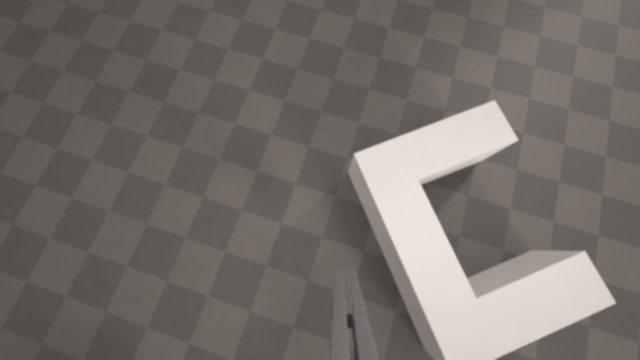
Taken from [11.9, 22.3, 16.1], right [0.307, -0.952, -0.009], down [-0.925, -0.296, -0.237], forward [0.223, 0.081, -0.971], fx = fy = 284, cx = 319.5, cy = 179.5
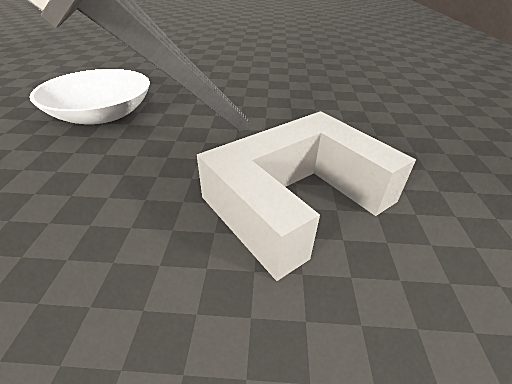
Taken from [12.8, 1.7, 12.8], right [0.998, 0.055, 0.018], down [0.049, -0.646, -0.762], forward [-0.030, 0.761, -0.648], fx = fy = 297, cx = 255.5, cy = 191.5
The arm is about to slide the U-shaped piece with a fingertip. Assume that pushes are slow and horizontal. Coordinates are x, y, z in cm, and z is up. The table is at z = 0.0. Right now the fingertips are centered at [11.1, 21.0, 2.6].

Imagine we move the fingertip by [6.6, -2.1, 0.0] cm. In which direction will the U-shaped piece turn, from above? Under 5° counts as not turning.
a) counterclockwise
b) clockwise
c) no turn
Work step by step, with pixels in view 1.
The push goes from [344, 276] to [422, 157].
In view 1, it goes mostly up.
The center of mass is at [446, 231]. Projected to the push's height, it's at [455, 230].
The push's line passes left of the center of mass.
Pushing up, left of the center of mass, turns it clockwise.
Answer: b
